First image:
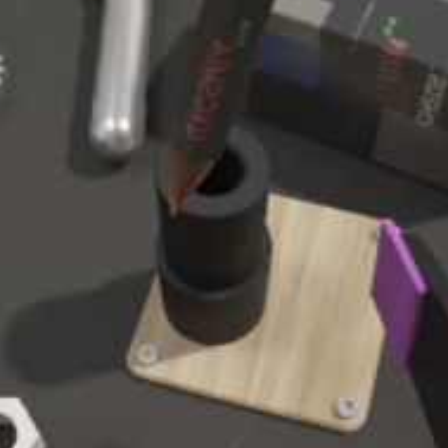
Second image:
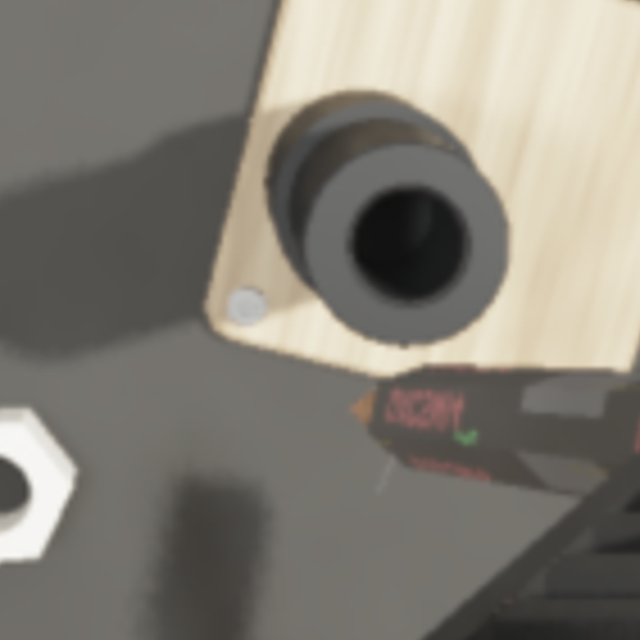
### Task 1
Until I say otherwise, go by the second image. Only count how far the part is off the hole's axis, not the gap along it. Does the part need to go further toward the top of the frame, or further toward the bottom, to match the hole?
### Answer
Further toward the top
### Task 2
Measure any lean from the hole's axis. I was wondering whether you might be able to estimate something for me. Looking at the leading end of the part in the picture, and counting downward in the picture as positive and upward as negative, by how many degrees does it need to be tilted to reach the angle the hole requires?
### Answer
-10°
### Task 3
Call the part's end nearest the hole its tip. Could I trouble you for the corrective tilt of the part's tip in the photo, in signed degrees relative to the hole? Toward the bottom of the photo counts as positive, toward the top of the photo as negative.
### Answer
-10°
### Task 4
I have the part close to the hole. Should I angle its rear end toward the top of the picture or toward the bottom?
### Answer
Bottom
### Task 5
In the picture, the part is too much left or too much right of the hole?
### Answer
Too much left
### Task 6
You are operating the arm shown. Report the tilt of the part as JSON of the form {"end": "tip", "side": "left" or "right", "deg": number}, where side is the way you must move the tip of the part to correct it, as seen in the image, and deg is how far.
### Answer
{"end": "tip", "side": "right", "deg": 15}
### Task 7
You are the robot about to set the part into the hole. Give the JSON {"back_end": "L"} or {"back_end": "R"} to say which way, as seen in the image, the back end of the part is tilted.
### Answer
{"back_end": "R"}
